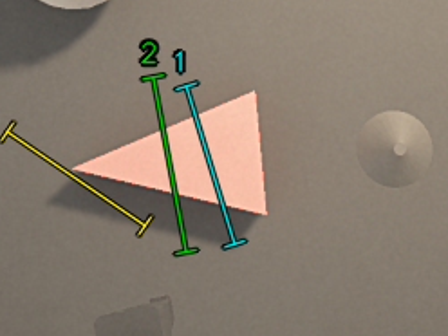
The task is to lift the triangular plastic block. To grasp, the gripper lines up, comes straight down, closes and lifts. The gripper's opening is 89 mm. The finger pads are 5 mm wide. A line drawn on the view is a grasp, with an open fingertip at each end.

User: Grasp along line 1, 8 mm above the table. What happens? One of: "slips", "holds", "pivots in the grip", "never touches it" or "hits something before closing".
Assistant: holds
